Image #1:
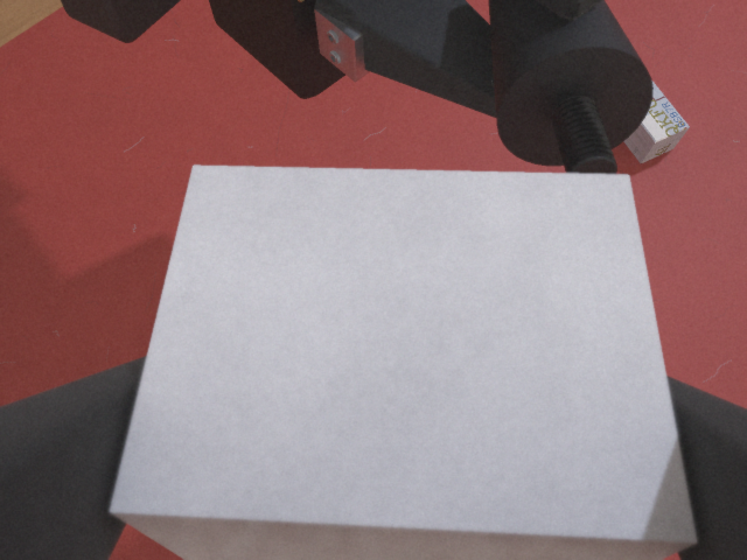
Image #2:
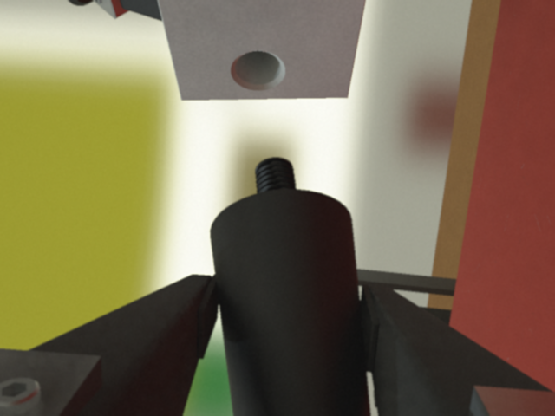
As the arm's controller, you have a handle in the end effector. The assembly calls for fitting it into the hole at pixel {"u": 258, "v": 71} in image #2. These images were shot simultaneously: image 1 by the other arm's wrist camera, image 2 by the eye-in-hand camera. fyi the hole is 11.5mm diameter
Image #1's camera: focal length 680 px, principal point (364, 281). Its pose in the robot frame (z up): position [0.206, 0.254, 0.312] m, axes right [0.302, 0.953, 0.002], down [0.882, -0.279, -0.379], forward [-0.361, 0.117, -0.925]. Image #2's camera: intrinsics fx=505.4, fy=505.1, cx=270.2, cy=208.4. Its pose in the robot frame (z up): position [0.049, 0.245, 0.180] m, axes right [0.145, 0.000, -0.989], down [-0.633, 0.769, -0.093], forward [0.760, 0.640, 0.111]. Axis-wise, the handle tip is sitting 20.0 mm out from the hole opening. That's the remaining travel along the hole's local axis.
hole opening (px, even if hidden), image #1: (536, 246)
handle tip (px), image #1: (593, 175)
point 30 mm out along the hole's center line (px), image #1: (525, 124)
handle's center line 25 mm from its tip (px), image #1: (567, 93)
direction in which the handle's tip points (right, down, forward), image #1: [0.03, 0.82, -0.58]
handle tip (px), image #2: (274, 168)
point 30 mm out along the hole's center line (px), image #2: (258, 172)
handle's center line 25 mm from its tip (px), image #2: (283, 255)
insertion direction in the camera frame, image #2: [-0.01, -0.87, 0.49]
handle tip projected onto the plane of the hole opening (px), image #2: (272, 107)
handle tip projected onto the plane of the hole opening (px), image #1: (605, 259)
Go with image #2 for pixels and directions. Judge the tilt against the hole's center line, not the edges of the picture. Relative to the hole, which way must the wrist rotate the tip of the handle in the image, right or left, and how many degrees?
Right, 4 degrees
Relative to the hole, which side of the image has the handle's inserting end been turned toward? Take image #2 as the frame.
Left
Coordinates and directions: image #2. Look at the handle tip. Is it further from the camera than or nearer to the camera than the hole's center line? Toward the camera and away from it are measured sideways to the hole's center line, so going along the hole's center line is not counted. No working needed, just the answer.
further
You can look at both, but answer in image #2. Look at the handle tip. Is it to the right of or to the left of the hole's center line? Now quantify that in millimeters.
4 mm right
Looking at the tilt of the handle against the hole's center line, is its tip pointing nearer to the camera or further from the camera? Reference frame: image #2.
further
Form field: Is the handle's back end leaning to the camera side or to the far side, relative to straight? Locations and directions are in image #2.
The back end leans 5° to the camera side.
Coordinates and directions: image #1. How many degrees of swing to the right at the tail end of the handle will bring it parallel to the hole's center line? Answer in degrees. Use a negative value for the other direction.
6
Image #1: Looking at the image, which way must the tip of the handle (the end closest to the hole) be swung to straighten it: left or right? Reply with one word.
left
